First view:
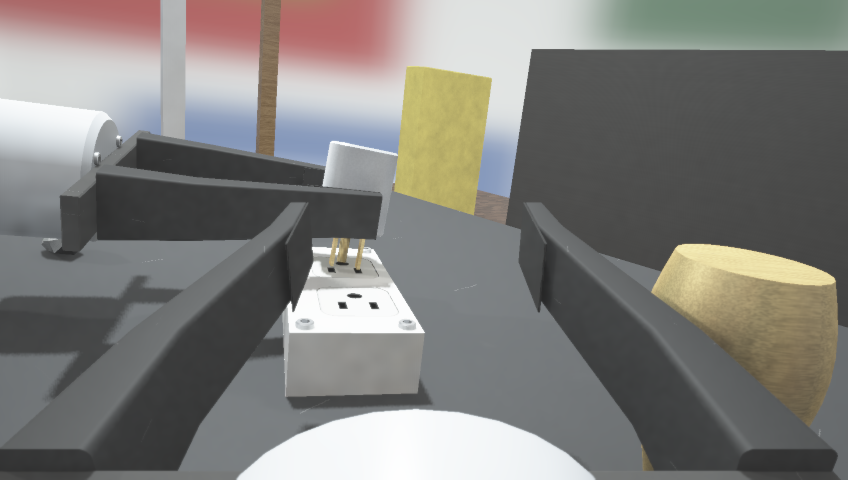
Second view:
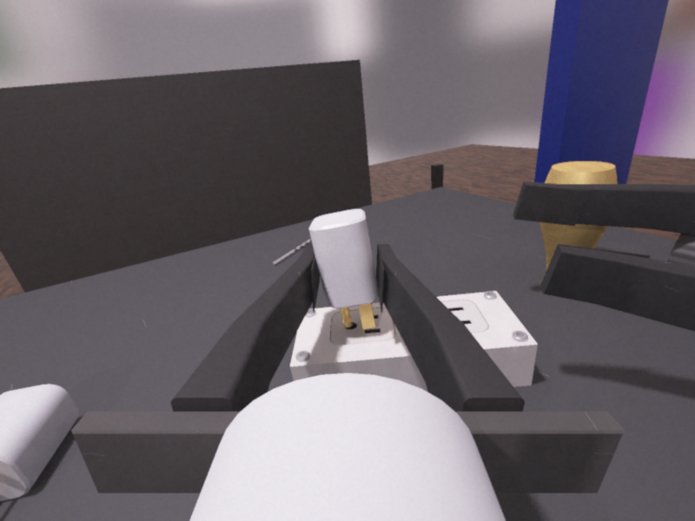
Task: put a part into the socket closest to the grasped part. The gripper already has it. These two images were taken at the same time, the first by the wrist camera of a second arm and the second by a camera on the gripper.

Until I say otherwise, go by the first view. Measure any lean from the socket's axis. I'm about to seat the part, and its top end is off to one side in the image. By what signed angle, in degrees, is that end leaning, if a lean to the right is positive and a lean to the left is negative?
6°
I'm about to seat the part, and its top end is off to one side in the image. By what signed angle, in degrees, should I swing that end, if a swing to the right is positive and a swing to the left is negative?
-6°
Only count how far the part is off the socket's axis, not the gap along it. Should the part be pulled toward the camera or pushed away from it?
pulled
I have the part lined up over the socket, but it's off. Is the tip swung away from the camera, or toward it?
Toward the camera.
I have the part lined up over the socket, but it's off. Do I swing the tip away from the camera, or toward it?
Away from the camera.
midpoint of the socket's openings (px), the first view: (343, 267)
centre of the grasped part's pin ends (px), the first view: (342, 264)
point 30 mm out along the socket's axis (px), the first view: (348, 206)
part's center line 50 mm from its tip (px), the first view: (361, 163)
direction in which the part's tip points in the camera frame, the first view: [-0.19, 0.97, 0.14]
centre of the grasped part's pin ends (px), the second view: (359, 324)
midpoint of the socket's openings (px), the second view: (361, 324)
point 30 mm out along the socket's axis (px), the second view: (356, 274)
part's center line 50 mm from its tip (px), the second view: (340, 233)
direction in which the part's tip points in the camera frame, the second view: [0.19, 0.93, 0.32]
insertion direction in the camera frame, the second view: [0.11, 0.89, 0.43]
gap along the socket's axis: 0.9 mm
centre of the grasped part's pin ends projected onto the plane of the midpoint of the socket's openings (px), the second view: (359, 325)
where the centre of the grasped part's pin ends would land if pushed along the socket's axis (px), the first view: (342, 266)
